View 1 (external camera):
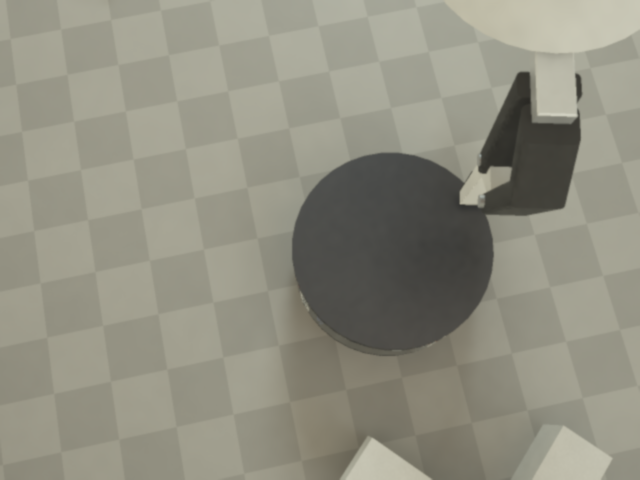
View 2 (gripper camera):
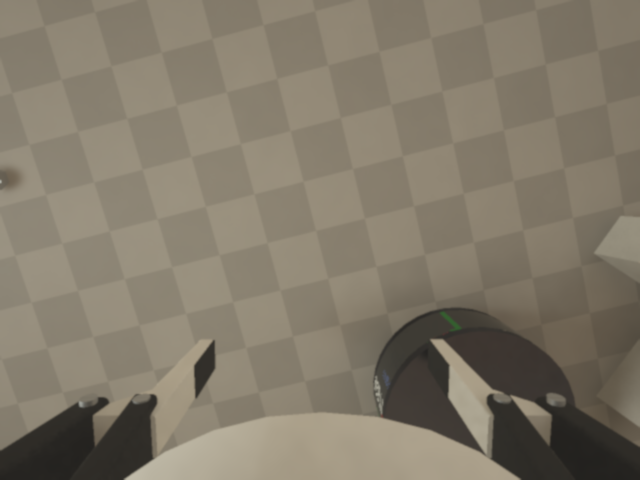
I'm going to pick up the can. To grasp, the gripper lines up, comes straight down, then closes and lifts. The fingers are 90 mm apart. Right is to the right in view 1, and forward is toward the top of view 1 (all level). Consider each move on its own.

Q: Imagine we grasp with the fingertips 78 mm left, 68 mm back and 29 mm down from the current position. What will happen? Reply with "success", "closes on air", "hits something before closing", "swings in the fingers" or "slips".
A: slips

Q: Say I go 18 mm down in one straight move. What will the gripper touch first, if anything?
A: The can

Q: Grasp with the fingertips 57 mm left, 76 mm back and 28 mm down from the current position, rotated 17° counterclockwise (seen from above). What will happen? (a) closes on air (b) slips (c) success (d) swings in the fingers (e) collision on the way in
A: c

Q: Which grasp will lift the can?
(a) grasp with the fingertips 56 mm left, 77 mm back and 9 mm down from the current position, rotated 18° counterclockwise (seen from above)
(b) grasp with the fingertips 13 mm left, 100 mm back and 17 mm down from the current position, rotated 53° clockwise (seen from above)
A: (a)
